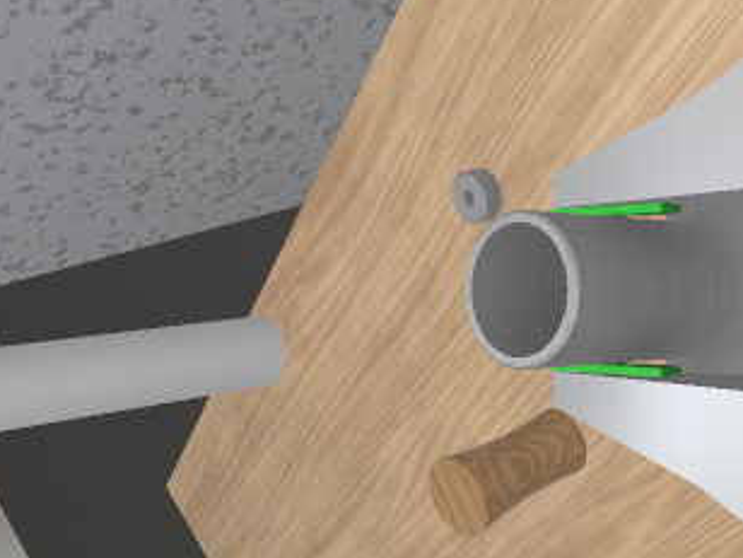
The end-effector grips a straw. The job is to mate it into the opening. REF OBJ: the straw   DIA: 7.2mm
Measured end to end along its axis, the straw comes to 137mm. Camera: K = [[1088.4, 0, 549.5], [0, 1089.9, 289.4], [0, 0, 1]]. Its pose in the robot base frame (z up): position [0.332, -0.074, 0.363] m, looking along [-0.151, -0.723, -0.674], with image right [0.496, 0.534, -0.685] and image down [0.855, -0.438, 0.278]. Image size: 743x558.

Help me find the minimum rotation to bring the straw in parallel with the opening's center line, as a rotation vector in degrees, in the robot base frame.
[-3, -4, 0]

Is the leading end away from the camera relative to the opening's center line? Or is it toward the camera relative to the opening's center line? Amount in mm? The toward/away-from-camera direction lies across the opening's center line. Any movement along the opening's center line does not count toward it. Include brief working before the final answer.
Leading end at (265, 350), opening at (517, 289)
Gap along the axis ≈ 27.8 mm
Pushed straight in, it lands at (466, 340)
Its miss has a component of 52.3 px away from the camera
Scale that way ≈ 5.84 px/mm
Offset = 52.3 / 5.84 = 9.0 mm
Answer: 9.0 mm away

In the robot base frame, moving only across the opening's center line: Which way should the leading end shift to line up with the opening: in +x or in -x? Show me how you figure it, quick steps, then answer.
Move down in the image ≈ -5.9 mm, along [0.87, -0.41, 0.28]
Move away from the camera ≈ -9.0 mm, along [-0.44, -0.90, 0.05]
x: -5.9 × 0.87 + -9.0 × -0.44 = -1.2 mm
Answer: -x

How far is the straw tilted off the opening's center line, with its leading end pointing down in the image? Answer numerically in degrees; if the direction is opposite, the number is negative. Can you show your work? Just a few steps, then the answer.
Leading end at (265, 350)
20 mm back along its center line: (69, 378)
If it were straight, that would be at (69, 359)
The difference has a component of 19.7 px down in the image
At about 11.22 px/mm, that's 19.7 / 11.22 = 1.8 mm
Its tail end leans asin(1.8 / 20) = 5° that way, so its leading end points up in the image
Answer: -5

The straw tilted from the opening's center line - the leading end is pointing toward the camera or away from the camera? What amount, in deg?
1 degree toward

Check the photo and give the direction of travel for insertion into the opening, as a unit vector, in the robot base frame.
[0.23, -0.16, -0.96]
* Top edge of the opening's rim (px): (515, 222)
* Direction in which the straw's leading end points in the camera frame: [0.69, -0.09, 0.72]
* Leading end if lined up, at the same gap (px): (315, 289)
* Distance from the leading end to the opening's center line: 10.7 mm
